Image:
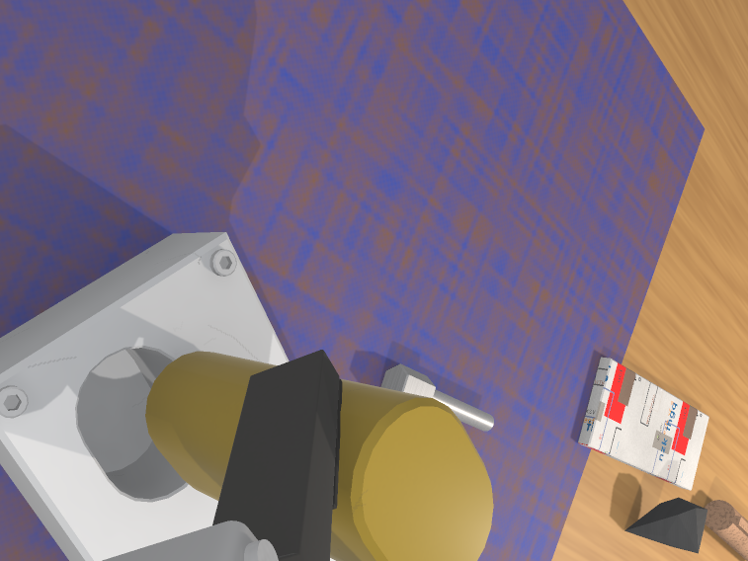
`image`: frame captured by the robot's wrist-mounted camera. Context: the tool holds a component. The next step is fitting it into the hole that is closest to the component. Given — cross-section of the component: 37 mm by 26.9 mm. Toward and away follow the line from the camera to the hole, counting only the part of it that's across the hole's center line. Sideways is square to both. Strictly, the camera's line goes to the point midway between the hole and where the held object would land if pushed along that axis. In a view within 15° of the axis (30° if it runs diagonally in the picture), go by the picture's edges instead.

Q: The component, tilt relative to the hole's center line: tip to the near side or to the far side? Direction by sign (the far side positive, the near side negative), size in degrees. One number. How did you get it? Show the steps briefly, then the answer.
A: If it were straight, the component would be seen about 31° from end-on
It's seen about 31° from end-on
Its tail end leans 31 - 31 = 0°
Answer: 0

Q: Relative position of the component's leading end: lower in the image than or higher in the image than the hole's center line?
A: higher

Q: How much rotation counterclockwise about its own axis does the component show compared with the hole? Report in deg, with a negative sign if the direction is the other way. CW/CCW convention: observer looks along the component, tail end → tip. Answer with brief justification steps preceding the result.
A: Across its tip, its midline runs from (171, 458) to (242, 387)
Matched to the hole, that would run from (167, 453) to (246, 392)
So it's rolled about 8° counterclockwise
Answer: 8

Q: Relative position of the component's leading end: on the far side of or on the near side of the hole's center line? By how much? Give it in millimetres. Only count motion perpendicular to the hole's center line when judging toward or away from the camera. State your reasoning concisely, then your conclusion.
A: Tip at (208, 422), hole at (147, 424)
Gap along the axis ≈ 3.1 mm
Pushed straight in, it lands at (201, 420)
Its miss has a component of 48.5 px to the far side
Scale that way ≈ 3.72 px/mm
Offset = 48.5 / 3.72 = 13.0 mm
Answer: 13.0 mm to the far side

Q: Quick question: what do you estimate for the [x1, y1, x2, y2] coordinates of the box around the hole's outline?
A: [78, 349, 208, 499]

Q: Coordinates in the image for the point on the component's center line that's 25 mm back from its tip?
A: (265, 442)

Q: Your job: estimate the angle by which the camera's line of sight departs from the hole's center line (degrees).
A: 27

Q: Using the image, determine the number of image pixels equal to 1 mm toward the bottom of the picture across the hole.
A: 4.4

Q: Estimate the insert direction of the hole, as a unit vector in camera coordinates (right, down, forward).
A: [-0.62, -0.09, 0.78]

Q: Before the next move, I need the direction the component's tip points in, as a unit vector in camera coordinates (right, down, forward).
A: [-0.62, -0.09, 0.78]

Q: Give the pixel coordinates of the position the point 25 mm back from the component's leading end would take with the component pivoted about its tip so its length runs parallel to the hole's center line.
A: (265, 442)

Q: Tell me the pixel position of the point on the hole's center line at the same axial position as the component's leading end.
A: (153, 427)
